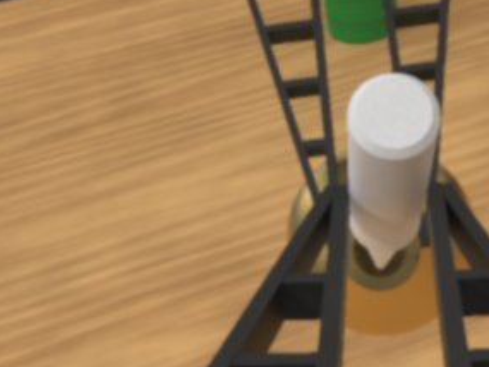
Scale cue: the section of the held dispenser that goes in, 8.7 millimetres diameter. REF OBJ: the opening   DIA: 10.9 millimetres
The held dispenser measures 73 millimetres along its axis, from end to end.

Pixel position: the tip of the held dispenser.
(380, 263)
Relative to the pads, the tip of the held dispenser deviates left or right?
Left
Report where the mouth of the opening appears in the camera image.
(379, 249)
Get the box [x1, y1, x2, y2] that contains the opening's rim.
[352, 222, 407, 277]
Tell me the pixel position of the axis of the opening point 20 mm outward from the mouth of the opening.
(378, 255)
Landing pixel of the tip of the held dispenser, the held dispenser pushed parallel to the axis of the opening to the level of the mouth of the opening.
(381, 259)
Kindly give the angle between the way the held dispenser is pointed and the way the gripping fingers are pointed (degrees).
42 deg
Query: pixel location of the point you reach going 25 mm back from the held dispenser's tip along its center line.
(384, 225)
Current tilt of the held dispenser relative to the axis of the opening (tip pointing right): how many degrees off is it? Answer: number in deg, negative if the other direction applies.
-2
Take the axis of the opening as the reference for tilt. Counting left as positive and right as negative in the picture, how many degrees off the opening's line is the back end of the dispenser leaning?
-2°
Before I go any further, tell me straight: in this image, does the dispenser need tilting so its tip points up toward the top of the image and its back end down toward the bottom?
Yes
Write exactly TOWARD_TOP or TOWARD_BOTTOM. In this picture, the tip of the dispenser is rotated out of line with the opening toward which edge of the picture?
TOWARD_BOTTOM
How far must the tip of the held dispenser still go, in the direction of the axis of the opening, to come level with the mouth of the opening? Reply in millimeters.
Hard to tell when looking along the axis: probably 8 to 29 mm. A side view would settle it.
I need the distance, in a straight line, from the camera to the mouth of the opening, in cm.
20.3 cm
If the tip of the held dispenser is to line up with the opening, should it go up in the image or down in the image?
Up
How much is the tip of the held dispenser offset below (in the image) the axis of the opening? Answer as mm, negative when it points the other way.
1.8
